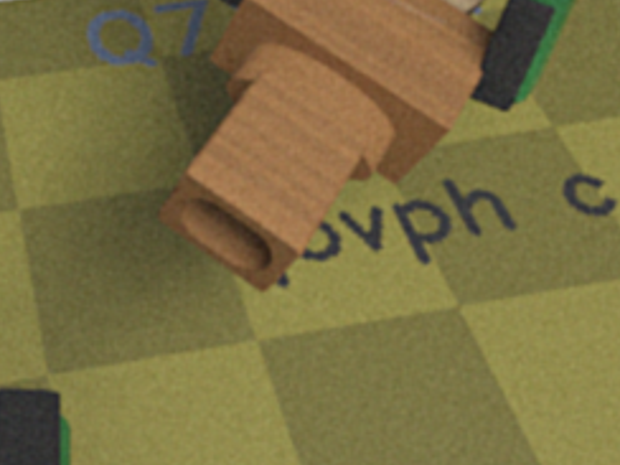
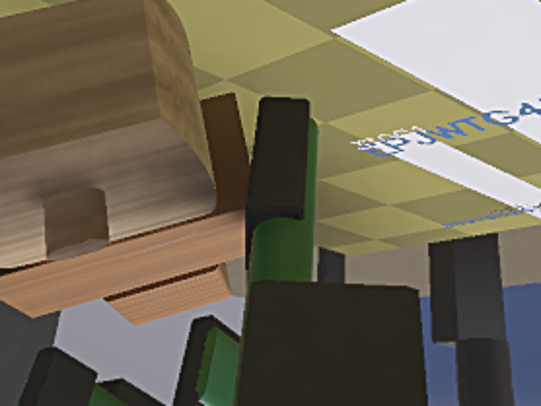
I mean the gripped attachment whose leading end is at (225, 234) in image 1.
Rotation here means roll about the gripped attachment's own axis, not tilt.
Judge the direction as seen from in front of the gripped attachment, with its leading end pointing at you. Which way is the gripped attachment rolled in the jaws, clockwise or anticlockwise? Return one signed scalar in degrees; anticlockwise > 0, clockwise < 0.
-18
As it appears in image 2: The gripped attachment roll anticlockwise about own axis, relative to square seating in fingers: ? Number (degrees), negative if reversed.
+18
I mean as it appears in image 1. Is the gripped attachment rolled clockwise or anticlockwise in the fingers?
clockwise
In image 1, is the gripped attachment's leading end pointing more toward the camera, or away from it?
toward
